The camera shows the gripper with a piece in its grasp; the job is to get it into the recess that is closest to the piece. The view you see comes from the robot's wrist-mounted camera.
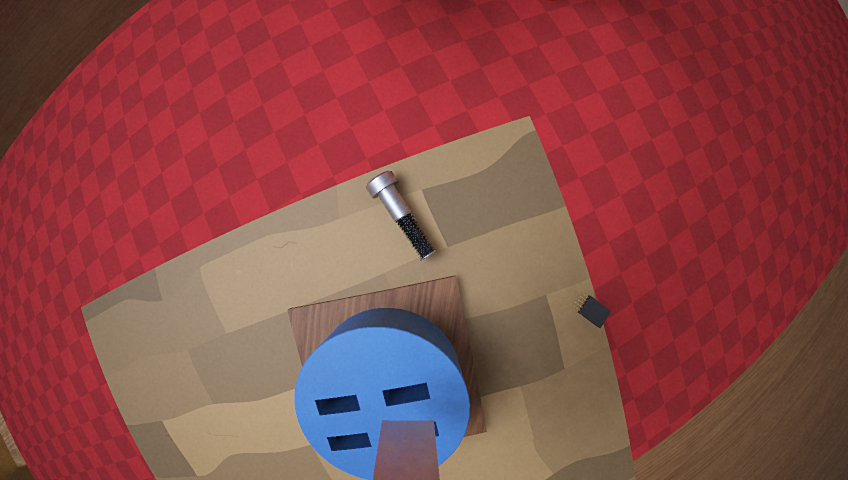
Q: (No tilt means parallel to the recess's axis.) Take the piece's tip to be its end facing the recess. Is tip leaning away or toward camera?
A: toward

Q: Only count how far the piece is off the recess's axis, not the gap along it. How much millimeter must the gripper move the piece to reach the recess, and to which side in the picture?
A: 1.9 mm to the left

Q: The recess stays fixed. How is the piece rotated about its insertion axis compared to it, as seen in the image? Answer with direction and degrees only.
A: clockwise 12 degrees

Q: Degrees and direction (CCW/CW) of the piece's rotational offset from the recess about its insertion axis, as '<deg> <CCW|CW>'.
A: 12 CW
